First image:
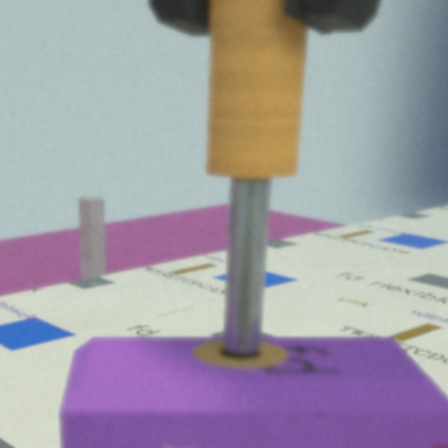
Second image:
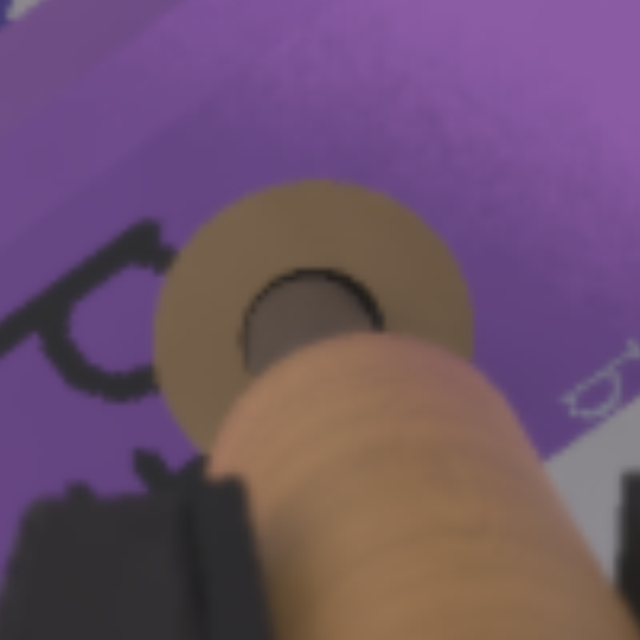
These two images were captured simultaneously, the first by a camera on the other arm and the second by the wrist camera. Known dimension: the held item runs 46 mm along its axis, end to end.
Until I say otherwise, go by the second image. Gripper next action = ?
It's lined up and straight, so push it straight in.
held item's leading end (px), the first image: (241, 352)
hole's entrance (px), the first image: (239, 353)
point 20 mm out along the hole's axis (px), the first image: (250, 152)
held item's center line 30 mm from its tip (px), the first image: (258, 32)
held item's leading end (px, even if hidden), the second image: (306, 336)
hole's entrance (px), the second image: (313, 337)
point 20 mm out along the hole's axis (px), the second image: (384, 513)
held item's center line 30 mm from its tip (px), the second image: (423, 627)
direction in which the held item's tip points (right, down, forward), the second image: [0.01, -0.27, 0.96]
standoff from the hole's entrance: 0.1 mm
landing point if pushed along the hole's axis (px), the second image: (306, 335)
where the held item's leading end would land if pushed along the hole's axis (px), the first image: (241, 353)
